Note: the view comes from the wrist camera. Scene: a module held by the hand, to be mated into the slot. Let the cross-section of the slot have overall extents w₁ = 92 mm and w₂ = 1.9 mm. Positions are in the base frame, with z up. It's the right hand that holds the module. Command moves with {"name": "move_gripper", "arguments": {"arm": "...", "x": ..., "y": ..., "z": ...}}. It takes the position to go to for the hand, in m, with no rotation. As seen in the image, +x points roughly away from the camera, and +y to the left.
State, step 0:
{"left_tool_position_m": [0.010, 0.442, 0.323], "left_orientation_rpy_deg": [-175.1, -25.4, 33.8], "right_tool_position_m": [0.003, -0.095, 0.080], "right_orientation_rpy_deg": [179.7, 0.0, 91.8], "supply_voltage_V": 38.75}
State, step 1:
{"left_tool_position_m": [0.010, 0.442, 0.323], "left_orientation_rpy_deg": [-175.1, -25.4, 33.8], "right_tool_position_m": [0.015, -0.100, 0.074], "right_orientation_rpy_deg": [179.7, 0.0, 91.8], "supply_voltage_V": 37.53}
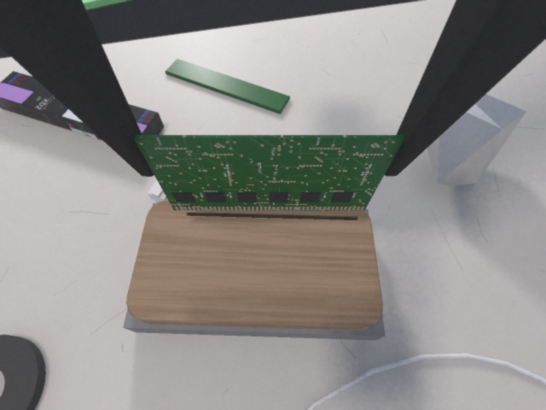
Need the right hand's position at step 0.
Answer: [0.003, -0.095, 0.080]
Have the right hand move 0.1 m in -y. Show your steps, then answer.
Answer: Now at [0.015, -0.100, 0.074]
Move by [0.000, -0.100, 0.000]
x: 0.015 + 0.000 = 0.015
y: -0.100 - 0.100 = -0.200
z: 0.074 + 0.000 = 0.074
=> {"name": "move_gripper", "arguments": {"arm": "right", "x": 0.015, "y": -0.200, "z": 0.074}}
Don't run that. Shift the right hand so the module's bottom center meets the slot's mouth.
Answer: {"name": "move_gripper", "arguments": {"arm": "right", "x": 0.020, "y": -0.101, "z": 0.057}}
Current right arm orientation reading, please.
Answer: [179.7, 0.0, 91.8]
